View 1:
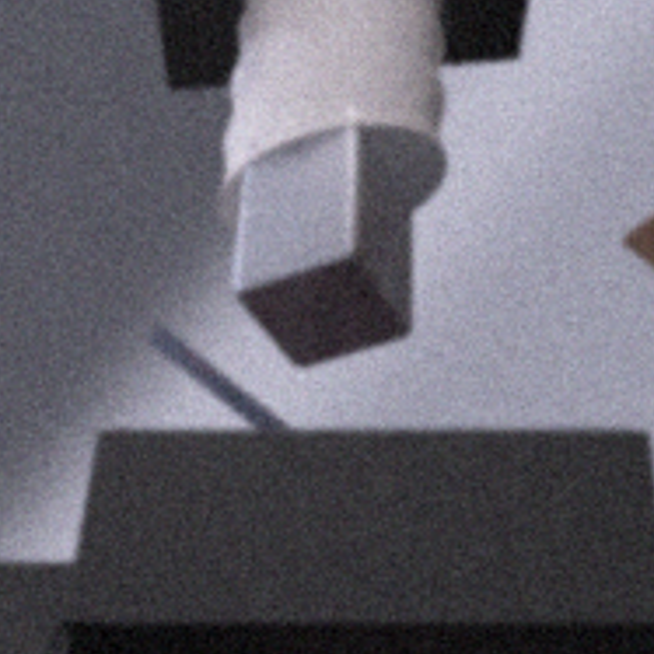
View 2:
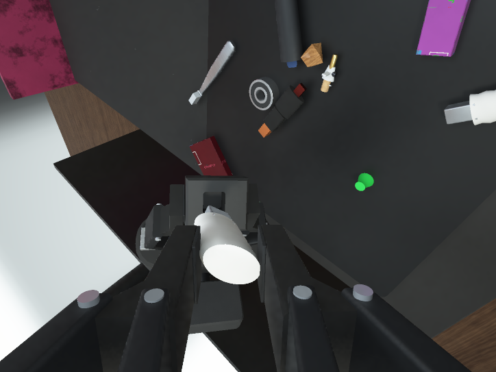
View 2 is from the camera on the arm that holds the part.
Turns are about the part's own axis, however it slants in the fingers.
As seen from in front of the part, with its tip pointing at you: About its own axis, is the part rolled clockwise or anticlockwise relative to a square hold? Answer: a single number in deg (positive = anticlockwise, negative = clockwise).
27
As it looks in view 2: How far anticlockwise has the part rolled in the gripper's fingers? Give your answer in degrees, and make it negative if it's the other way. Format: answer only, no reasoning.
-27
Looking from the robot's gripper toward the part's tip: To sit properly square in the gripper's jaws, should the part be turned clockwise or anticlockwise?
Anticlockwise
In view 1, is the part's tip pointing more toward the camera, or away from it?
Toward
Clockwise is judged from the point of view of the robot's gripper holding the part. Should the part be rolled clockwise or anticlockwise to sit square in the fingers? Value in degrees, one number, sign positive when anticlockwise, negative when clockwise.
27
